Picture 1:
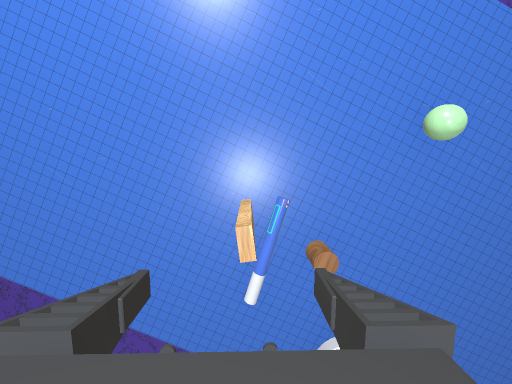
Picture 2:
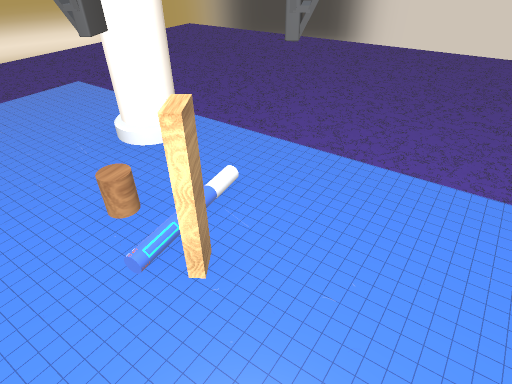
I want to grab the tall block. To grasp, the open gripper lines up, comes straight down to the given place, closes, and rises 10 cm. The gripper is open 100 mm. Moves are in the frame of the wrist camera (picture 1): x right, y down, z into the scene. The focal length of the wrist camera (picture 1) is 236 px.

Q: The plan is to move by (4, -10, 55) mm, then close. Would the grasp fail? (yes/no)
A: no
